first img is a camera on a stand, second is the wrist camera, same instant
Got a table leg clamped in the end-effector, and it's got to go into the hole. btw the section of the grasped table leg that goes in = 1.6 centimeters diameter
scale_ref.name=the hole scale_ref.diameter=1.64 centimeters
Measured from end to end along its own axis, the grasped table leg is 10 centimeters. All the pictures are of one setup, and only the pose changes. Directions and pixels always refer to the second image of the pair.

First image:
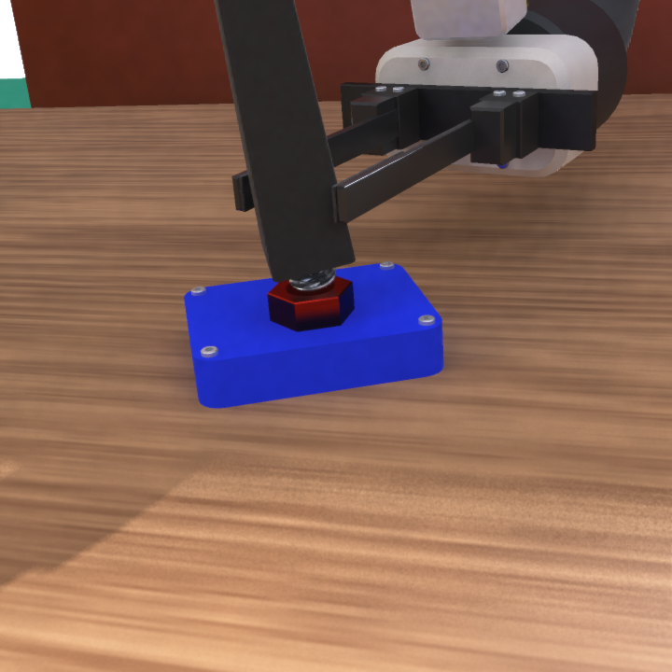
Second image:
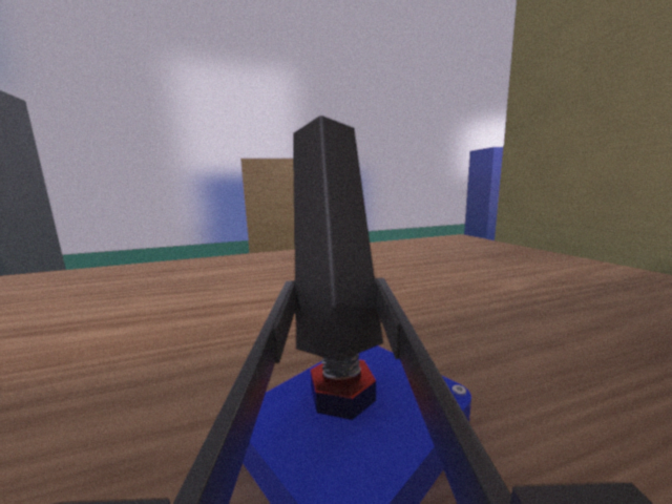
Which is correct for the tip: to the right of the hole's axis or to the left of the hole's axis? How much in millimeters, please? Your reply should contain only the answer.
0 mm

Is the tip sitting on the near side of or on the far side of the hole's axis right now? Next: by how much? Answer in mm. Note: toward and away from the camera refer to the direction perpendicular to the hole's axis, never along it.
near side, 2 mm
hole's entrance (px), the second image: (342, 374)
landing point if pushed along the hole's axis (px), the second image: (341, 376)

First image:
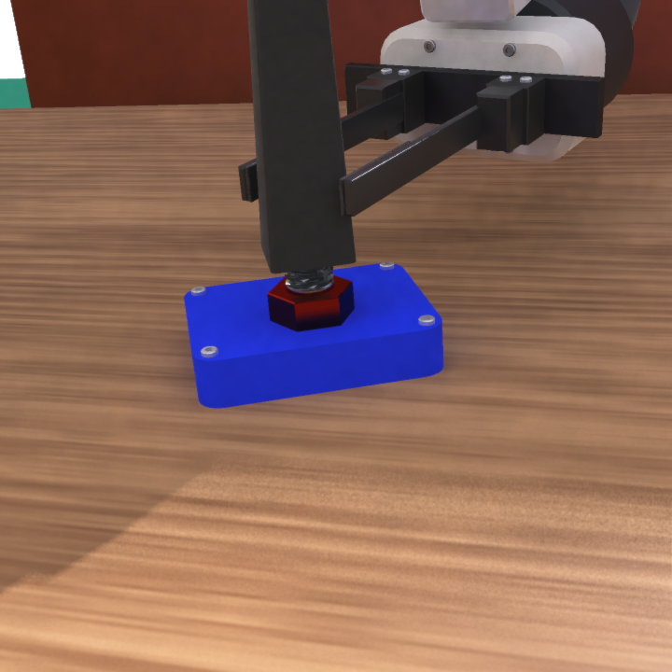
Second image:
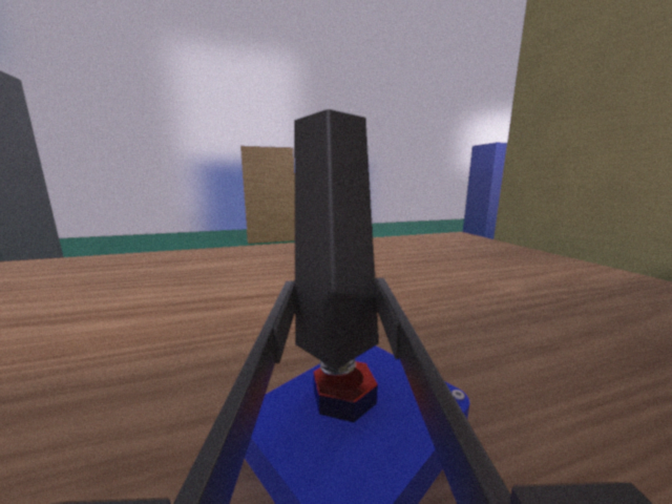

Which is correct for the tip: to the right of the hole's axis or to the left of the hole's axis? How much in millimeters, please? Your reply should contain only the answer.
left, 3 mm

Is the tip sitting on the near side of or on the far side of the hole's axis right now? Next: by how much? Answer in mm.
far side, 4 mm
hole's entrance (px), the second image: (344, 376)
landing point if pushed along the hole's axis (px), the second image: (337, 370)
